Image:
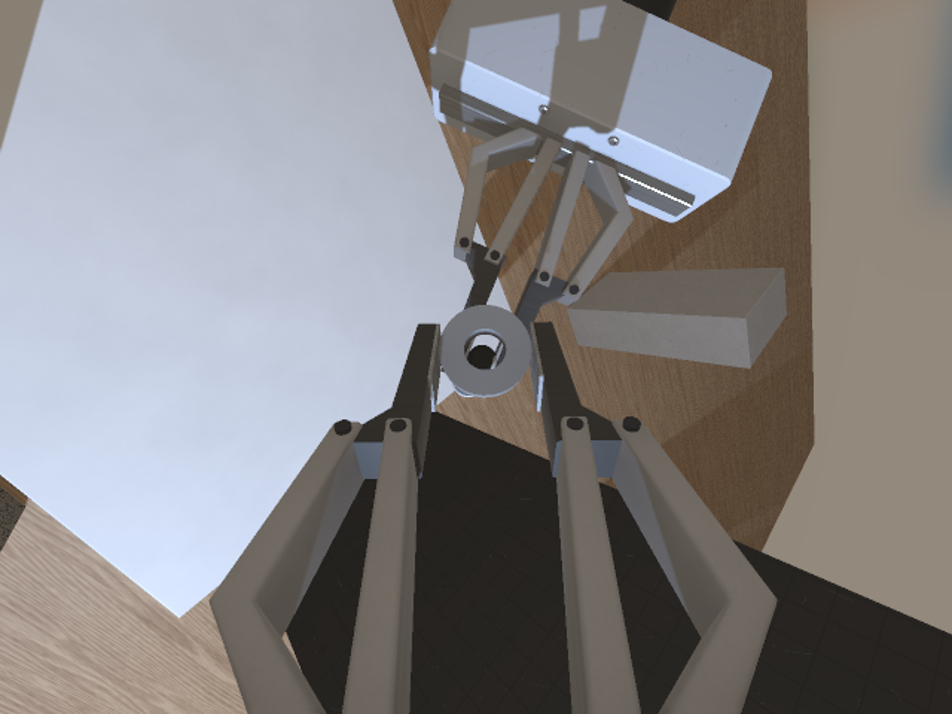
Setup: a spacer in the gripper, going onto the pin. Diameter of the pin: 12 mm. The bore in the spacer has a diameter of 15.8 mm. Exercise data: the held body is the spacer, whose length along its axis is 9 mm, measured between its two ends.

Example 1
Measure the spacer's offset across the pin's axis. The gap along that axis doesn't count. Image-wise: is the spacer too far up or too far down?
Too far up
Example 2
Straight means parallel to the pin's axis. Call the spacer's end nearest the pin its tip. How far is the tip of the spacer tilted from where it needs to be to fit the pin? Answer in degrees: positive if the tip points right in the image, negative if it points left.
+7°
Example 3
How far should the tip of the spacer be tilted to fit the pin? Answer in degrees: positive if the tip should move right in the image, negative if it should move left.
-7°
